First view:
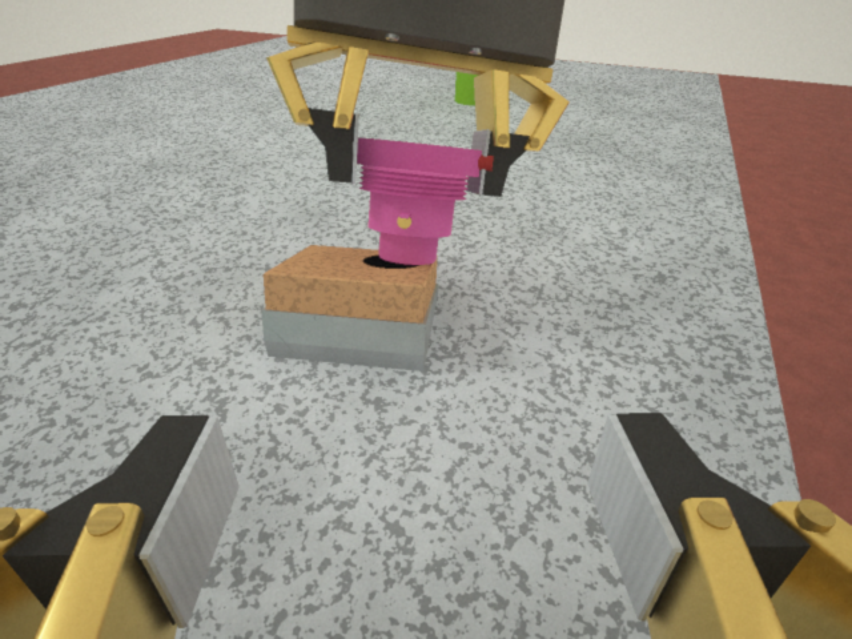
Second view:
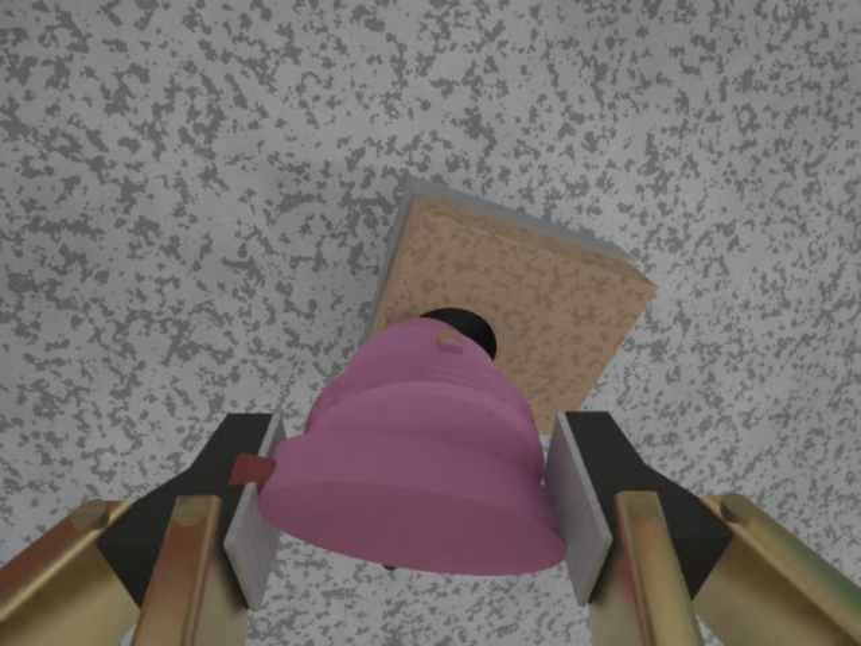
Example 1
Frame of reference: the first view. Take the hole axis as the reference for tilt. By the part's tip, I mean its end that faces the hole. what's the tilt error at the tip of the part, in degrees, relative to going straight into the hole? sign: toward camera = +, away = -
+2.5°
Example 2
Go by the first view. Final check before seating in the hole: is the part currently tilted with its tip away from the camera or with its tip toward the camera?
It is tilted with its tip 2.5° toward the camera.
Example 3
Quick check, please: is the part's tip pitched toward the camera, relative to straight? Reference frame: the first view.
Yes
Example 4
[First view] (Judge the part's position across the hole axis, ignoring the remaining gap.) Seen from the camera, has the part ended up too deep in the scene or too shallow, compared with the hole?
Too deep
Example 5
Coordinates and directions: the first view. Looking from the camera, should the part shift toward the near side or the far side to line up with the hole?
Near side
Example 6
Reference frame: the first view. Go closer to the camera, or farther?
Closer.
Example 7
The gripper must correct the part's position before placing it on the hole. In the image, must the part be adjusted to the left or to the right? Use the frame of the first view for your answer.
To the left
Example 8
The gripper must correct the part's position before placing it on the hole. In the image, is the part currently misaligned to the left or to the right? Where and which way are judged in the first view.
To the right
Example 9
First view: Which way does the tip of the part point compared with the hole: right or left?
Left
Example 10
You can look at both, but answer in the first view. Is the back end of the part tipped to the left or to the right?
right
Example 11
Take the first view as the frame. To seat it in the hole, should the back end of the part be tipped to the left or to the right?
left
